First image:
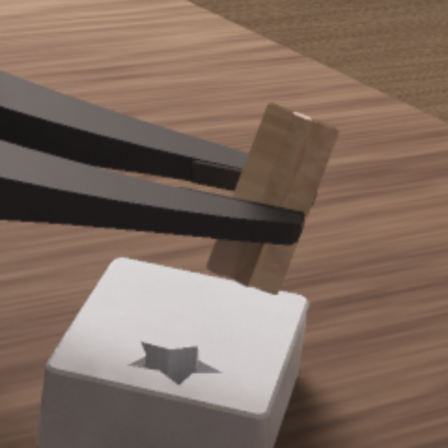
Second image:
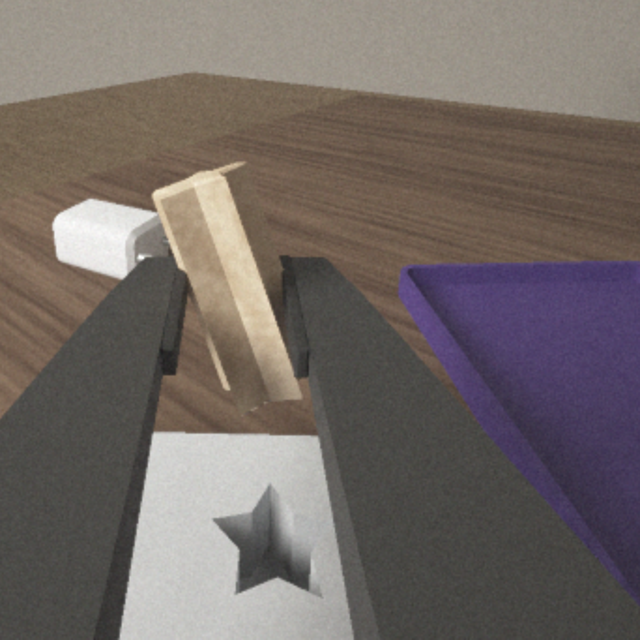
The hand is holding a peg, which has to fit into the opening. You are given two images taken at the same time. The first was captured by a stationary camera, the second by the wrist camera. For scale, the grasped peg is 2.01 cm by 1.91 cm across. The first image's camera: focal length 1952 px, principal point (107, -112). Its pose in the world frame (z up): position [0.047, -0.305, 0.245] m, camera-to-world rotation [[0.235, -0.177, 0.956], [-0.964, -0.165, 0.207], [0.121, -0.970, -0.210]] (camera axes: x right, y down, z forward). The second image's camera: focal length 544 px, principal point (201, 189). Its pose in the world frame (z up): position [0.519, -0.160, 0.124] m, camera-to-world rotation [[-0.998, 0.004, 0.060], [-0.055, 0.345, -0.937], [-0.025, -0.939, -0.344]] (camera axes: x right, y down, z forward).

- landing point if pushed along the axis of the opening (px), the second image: (268, 481)

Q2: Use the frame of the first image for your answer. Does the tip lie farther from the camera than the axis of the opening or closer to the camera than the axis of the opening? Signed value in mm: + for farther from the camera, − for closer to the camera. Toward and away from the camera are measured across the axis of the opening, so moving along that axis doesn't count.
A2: -1

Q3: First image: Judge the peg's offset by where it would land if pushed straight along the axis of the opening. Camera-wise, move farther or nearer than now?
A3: Farther

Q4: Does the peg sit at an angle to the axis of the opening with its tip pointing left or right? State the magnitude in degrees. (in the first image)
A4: left, 12.7 deg
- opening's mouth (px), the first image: (173, 361)
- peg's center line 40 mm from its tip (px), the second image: (204, 203)
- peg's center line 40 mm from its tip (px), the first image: (294, 133)
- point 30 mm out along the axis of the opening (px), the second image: (278, 418)
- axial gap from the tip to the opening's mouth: 25 mm
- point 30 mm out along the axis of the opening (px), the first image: (188, 253)

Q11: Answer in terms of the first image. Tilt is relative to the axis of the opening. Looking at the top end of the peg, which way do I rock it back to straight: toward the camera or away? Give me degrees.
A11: Toward the camera, 17.7°
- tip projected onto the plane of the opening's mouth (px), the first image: (225, 372)
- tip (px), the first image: (238, 280)
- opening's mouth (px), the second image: (274, 539)
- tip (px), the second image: (270, 386)
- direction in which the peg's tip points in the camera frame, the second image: [0.34, 0.93, 0.13]

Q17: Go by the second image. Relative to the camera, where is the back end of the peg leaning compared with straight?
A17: Away from the camera
